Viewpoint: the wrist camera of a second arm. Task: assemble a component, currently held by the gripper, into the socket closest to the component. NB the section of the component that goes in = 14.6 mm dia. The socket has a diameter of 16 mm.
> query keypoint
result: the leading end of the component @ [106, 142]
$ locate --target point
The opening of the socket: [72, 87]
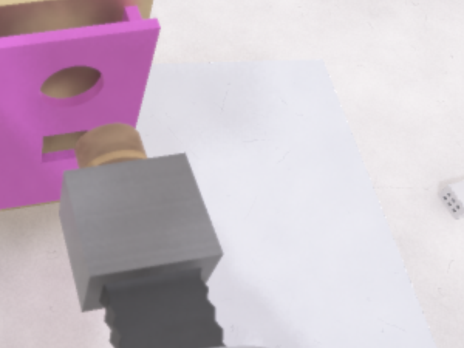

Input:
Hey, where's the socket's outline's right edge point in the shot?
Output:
[103, 78]
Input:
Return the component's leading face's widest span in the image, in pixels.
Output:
64
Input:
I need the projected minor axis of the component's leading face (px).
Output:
33
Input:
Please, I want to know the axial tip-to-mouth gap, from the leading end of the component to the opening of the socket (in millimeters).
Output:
20.8
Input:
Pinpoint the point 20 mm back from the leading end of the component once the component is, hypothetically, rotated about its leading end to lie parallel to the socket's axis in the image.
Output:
[131, 223]
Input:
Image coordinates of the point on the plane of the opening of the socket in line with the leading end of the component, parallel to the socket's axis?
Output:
[84, 69]
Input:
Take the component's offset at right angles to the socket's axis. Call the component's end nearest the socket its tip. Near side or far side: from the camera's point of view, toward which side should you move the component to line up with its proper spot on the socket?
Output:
Far side
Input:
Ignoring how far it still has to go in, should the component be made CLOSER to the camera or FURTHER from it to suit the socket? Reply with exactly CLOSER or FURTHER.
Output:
FURTHER
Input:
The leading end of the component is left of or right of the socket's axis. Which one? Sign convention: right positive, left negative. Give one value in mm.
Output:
4.1
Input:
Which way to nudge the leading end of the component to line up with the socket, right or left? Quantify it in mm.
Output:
4.1 mm left
